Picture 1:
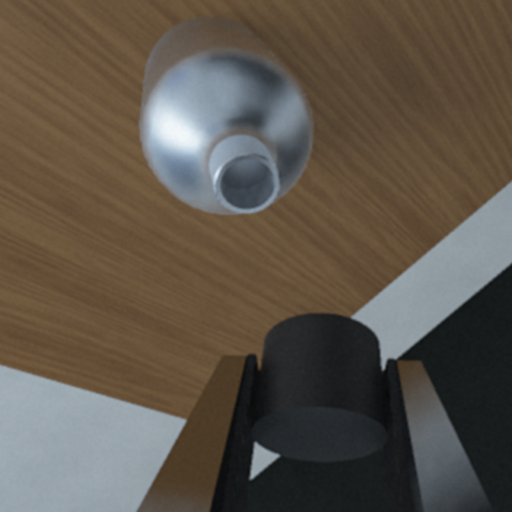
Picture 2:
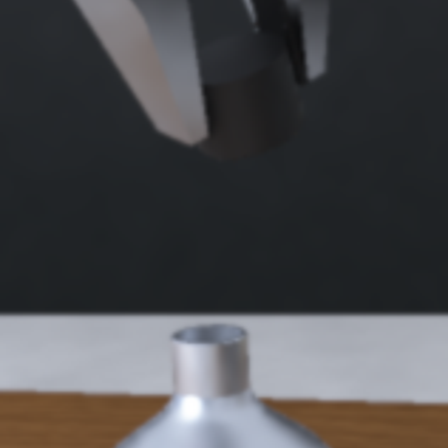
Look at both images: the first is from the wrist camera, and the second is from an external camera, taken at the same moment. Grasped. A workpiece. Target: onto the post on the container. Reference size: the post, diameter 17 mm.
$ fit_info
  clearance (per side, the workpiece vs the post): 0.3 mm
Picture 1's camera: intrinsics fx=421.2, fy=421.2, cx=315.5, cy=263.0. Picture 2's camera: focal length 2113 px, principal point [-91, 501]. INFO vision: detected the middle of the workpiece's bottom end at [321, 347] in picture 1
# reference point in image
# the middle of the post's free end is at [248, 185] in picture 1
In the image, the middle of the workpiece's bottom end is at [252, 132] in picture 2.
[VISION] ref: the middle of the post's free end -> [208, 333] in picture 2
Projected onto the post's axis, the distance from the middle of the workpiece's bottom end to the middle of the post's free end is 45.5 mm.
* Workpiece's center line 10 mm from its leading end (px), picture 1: [320, 394]
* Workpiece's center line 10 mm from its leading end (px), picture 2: [240, 90]
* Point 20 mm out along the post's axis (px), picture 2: [203, 246]
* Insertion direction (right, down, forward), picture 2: [0.10, 0.94, 0.32]
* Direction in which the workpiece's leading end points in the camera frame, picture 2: [0.33, 0.79, 0.52]
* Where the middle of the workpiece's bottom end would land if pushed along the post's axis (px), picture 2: [262, 340]
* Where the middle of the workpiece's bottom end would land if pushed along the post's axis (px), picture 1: [274, 224]
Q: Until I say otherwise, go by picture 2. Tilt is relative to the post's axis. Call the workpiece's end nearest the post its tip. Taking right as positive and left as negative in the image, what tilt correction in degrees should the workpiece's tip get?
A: -12°
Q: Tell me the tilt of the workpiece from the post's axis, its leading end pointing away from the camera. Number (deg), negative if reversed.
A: 16
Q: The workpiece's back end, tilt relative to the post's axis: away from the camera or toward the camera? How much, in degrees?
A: Toward, 16°
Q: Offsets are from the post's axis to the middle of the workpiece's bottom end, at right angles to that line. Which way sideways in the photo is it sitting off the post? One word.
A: right
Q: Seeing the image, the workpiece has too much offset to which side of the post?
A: The right
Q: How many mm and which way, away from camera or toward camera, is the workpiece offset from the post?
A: 8.3 mm toward the camera.
